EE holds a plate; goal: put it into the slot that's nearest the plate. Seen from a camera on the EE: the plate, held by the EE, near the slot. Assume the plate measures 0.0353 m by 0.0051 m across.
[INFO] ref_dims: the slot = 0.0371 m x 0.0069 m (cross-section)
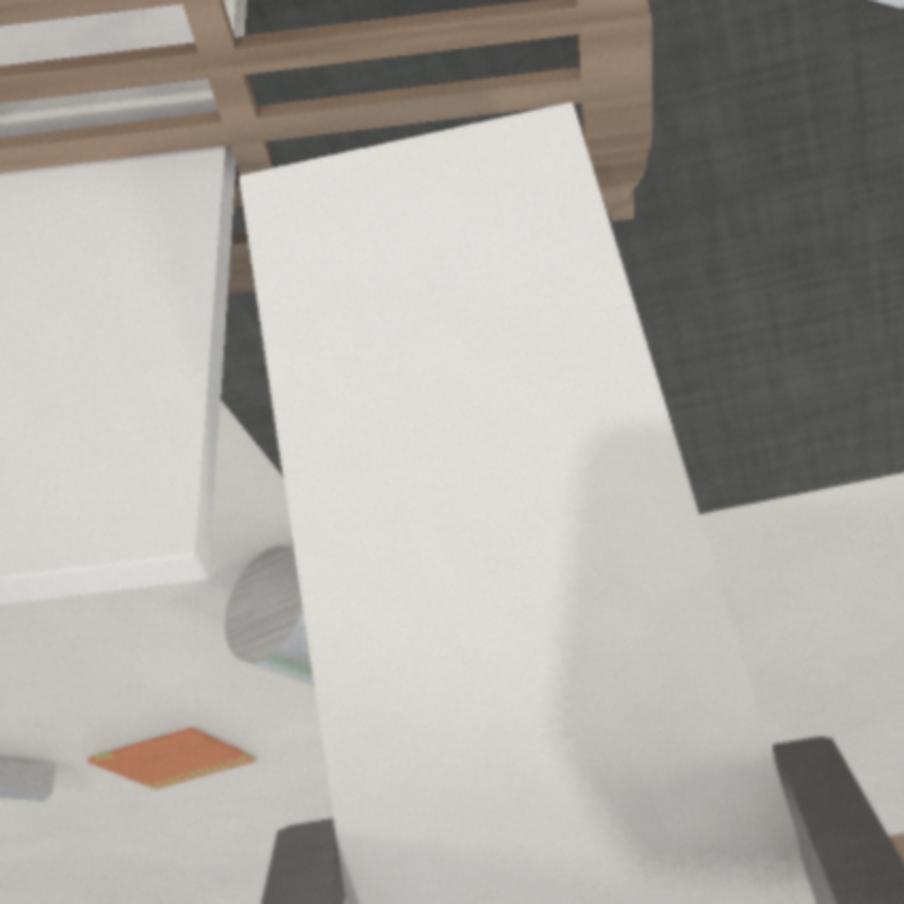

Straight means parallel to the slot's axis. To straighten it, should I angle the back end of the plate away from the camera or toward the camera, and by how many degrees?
Toward the camera, 11.7 degrees

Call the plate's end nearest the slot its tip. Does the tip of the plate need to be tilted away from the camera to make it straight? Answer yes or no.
yes

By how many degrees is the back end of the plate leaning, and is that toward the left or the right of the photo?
8.1°, toward the right.

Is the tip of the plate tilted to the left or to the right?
The tip is tilted to the left.

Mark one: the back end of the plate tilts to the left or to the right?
right

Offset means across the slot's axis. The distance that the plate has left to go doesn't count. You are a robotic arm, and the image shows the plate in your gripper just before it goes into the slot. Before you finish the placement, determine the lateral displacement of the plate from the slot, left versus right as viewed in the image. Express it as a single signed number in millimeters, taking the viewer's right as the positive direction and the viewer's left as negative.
-1.0 mm

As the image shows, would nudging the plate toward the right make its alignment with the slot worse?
No

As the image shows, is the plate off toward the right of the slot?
No
